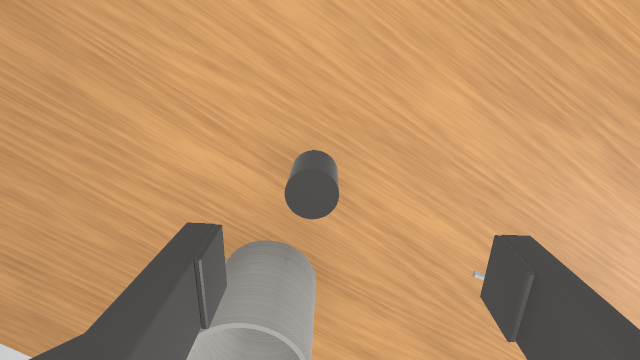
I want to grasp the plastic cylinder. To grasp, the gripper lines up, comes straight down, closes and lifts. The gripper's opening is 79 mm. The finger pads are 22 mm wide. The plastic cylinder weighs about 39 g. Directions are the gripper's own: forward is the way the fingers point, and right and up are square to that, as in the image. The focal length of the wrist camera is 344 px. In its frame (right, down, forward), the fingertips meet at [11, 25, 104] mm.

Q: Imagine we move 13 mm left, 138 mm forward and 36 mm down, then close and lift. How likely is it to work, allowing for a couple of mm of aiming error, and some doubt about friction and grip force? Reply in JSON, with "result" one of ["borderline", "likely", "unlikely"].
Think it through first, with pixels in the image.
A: Open fingertips: [265, 190] and [375, 194]
Their height above the table: 23 mm
Way in: clear.
The fingers overlap it by 21 mm from their tips.
Width at the pads: 35 mm
Once gripped, the pads press on it head-on.
Weight: about 39 g
Center of mass: [313, 182], 8 mm horizontally from the middle of where it's gripped
The pads can hold that.
Answer: {"result": "likely"}

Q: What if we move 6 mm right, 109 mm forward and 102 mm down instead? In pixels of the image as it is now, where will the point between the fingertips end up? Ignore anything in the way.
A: [342, 295]

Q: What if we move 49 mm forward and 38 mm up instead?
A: [352, 108]
